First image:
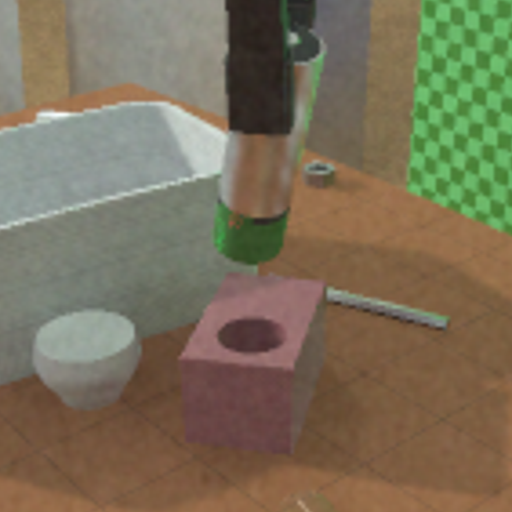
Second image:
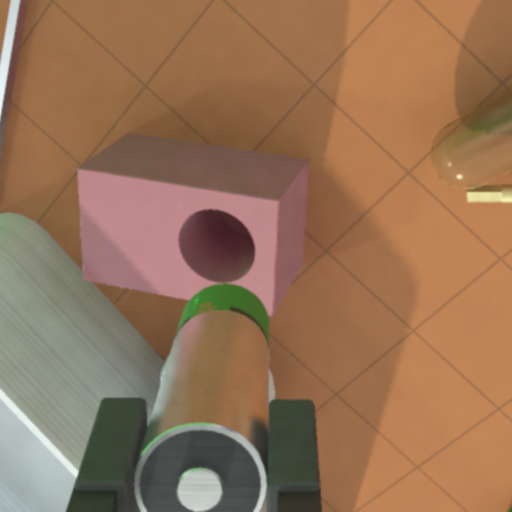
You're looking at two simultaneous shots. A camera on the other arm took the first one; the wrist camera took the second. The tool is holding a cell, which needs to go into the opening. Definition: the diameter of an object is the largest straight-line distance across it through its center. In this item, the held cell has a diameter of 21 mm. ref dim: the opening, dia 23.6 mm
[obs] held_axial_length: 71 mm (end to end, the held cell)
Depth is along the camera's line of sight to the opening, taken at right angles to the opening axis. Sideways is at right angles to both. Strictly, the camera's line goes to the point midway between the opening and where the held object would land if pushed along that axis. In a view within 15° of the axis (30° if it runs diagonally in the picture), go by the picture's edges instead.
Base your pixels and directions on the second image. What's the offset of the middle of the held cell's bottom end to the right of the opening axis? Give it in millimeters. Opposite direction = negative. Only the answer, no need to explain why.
14.0
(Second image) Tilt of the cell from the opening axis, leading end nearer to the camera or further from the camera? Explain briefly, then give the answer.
Leading end at [225, 325]
50 mm back along its center line: [209, 425]
If it were straight, that would be at [133, 463]
The difference has a component of 63.9 px nearer to the camera
At about 4.11 px/mm, that's 63.9 / 4.11 = 15.5 mm
Its tail end leans asin(15.5 / 50) = 18° that way, so its leading end points further from the camera
Final answer: further
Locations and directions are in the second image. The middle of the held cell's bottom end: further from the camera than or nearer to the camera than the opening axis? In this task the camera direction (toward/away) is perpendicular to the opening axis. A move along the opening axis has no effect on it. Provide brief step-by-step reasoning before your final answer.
The second image: leading end at [225, 325], opening at [216, 246]
The first image: leading end at [247, 240], opening at [252, 335]
Let g be the gap along the axis, d the offset away from the second image's camera, and s the offset to the right in the second image
s ≈ 14.0 mm
In the second image it looks 13.1 mm out along the axis: 0.55 g + 0.84 d - 0.04 s = 13.1
In the first image it looks 28.1 mm out along the axis: 0.86 g + 0.35 d - 0.37 s = 28.1
Solving: g = 43.7 mm, d = -12.4 mm
Final answer: nearer
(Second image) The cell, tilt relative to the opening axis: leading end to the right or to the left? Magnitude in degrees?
8° left
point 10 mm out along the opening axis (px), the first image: [251, 308]
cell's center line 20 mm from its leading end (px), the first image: [256, 189]
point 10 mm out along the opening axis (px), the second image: [204, 261]
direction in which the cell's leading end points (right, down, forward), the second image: [-0.04, -0.21, 0.98]
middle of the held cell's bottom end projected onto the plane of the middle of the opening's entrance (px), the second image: [277, 246]
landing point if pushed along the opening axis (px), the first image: [249, 364]
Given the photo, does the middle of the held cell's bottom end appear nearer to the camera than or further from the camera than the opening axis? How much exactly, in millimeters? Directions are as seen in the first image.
18.4 mm nearer
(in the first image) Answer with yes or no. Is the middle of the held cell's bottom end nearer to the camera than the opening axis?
yes
